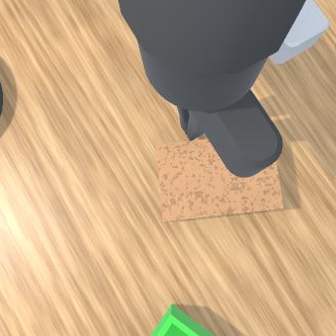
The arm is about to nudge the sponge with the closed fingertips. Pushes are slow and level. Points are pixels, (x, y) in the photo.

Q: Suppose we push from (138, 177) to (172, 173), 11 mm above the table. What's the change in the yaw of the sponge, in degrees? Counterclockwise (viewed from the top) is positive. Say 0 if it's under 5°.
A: 0
